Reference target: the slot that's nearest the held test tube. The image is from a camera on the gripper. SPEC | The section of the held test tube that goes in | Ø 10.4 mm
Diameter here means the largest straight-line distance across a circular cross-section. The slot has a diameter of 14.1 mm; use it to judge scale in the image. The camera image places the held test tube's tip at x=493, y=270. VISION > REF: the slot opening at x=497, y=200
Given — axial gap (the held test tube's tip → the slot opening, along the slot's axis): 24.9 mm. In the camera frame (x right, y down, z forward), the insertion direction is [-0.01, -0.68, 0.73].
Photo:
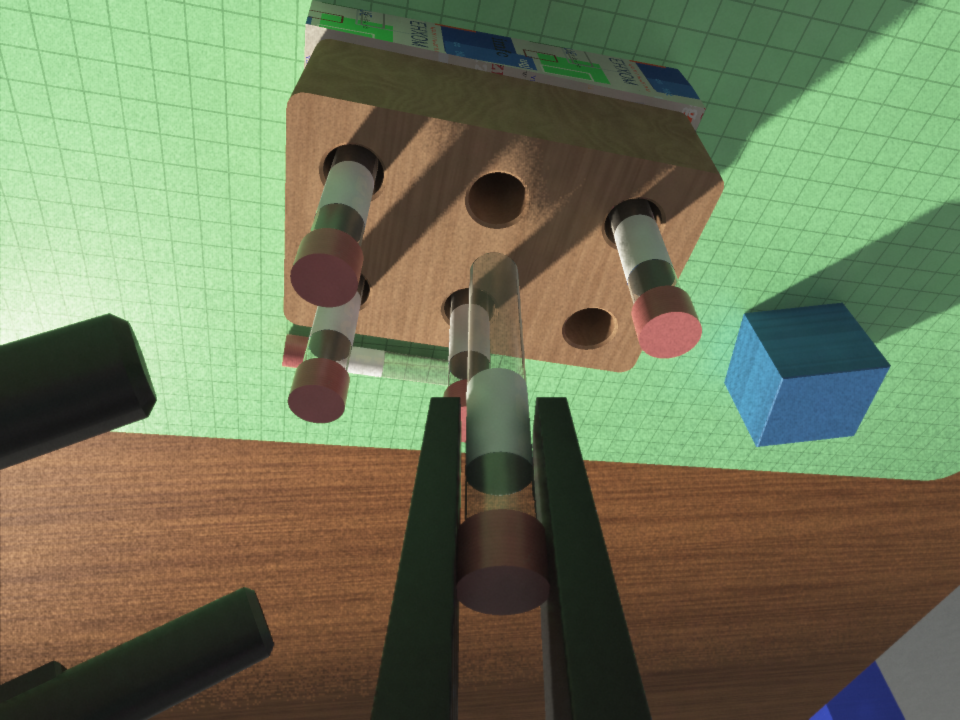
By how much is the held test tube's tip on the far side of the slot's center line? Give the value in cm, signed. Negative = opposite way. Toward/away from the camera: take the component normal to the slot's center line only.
0.26

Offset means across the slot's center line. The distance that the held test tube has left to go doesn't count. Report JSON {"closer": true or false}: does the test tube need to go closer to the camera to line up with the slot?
{"closer": true}

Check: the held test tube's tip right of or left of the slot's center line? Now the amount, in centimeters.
0.17 cm left

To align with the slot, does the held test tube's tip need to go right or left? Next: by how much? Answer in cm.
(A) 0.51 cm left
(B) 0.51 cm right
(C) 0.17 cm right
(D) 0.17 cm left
C

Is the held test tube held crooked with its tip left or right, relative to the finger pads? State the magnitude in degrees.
0.1° right

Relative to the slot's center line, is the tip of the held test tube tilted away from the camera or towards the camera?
Away

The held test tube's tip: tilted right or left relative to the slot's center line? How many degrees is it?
0.4° right

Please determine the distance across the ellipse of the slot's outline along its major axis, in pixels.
59

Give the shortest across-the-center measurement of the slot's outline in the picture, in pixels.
52

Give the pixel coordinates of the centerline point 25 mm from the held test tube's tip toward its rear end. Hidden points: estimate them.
x=495, y=346

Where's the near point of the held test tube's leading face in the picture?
x=492, y=252

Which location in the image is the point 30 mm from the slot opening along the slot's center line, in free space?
x=501, y=274

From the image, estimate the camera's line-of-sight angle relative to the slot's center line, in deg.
29.9

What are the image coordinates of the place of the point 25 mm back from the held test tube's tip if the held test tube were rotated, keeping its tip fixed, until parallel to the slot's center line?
x=497, y=349

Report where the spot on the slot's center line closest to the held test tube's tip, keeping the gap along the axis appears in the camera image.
x=501, y=260

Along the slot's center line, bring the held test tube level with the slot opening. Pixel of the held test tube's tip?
x=491, y=210

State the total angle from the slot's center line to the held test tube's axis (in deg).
1.7
